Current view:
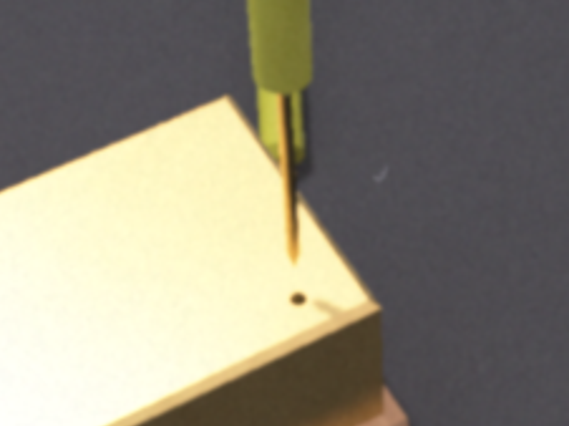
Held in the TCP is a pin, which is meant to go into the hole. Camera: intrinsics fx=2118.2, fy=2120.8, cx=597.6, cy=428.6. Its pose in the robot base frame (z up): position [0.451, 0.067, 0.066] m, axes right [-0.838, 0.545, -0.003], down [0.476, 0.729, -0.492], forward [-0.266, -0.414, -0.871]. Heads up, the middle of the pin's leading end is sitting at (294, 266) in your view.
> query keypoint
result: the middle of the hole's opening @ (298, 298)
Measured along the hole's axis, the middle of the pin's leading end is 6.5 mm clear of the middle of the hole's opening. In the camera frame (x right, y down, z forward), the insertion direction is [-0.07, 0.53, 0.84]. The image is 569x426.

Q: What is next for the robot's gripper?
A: Swing the pin's back end 5° nearer to the camera, pivoting on its tip. Shift the pin 1.5 mm nearer to the camera. Then guide it straight in.
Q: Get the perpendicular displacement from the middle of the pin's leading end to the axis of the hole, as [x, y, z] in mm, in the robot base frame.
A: [0.5, 1.4, 0.0]
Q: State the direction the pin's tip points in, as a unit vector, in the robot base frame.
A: [0.14, 0.07, -0.99]
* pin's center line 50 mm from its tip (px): (279, 18)
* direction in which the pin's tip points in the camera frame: [-0.07, 0.60, 0.80]
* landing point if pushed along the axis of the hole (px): (296, 290)
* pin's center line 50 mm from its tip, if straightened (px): (274, 42)
